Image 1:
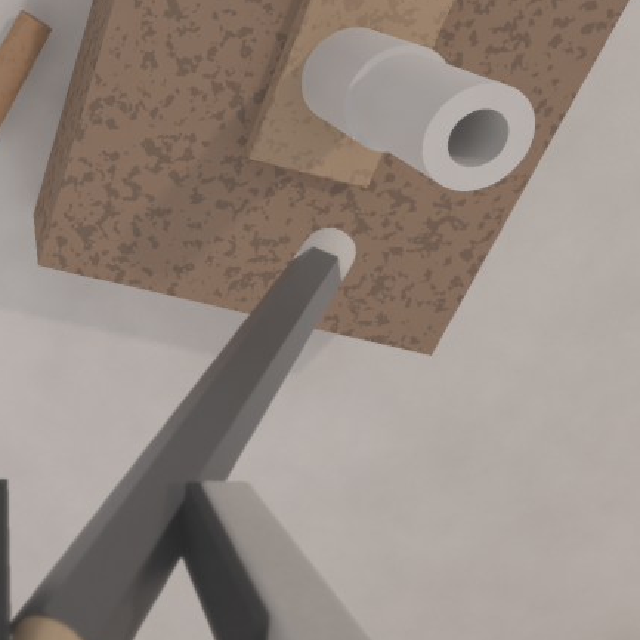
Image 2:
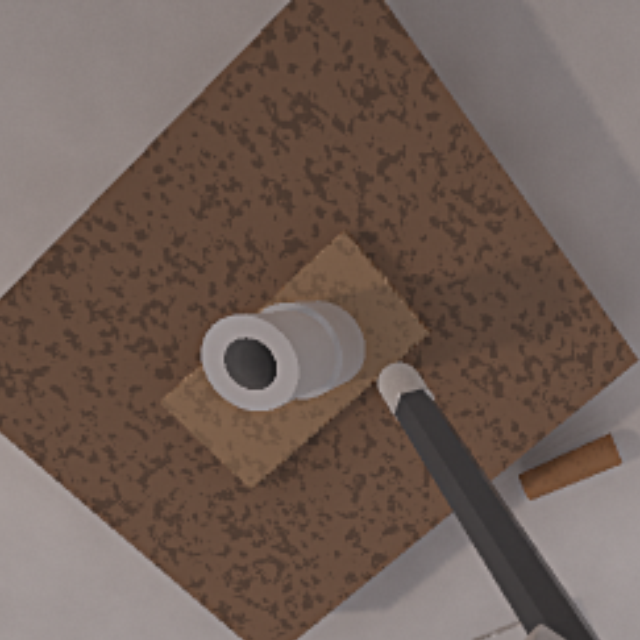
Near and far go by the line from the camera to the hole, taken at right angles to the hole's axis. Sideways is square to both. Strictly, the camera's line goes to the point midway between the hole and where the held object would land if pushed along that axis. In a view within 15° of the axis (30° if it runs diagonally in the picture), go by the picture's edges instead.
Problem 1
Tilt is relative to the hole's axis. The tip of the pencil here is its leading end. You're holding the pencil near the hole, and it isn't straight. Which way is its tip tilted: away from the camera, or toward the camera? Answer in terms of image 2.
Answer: away

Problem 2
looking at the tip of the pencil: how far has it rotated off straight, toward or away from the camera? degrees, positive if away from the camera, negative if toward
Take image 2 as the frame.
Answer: +15.5°

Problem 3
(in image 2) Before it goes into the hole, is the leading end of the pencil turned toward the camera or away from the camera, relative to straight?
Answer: away

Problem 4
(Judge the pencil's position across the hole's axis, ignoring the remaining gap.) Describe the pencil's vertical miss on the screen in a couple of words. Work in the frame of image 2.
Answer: Too far down

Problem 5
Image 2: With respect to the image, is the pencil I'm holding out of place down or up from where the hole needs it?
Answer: down

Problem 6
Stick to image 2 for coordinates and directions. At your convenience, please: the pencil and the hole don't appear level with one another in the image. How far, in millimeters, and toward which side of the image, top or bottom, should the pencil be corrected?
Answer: Toward the top, 16 mm

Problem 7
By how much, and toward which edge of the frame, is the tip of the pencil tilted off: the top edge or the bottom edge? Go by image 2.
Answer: 26.9° toward the top edge

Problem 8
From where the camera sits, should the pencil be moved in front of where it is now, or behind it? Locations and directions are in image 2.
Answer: behind

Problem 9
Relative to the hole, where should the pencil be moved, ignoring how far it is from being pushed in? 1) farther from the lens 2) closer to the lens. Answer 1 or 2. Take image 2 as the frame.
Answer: 1
